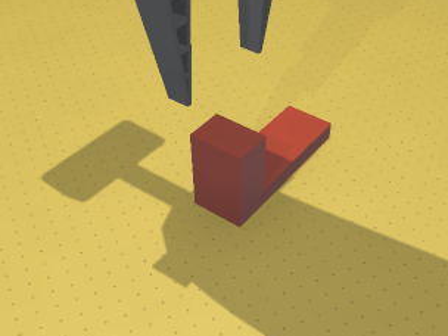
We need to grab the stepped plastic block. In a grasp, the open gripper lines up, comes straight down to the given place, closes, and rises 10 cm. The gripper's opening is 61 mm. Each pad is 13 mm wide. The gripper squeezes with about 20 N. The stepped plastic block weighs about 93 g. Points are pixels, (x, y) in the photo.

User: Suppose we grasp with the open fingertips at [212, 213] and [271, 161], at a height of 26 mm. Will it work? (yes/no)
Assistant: yes
